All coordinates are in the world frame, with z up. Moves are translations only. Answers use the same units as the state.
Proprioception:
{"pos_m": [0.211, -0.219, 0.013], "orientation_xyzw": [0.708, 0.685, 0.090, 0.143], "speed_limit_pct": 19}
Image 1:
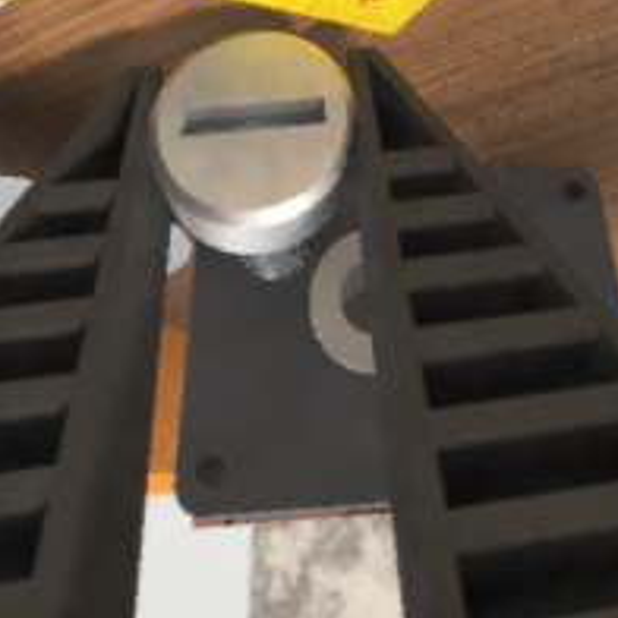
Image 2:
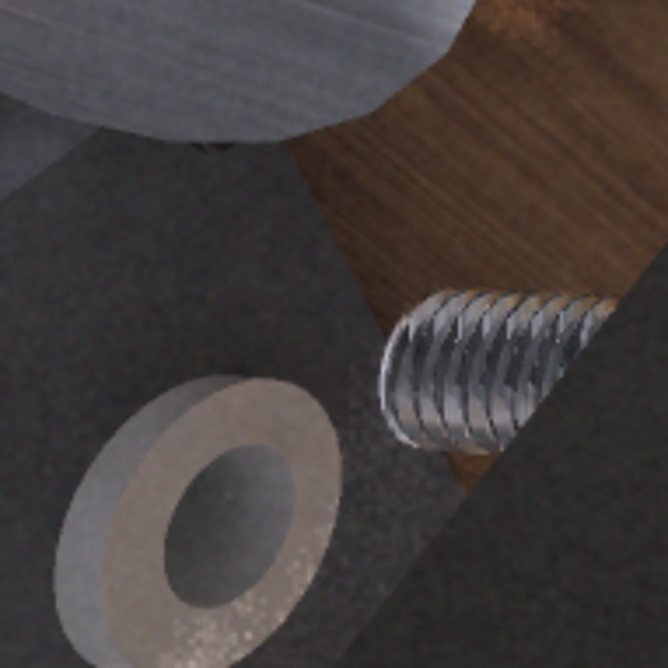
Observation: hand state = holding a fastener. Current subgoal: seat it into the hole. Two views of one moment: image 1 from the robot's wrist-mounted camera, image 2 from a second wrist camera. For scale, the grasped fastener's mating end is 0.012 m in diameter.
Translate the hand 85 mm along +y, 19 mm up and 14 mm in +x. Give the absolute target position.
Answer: [0.225, -0.134, 0.032]
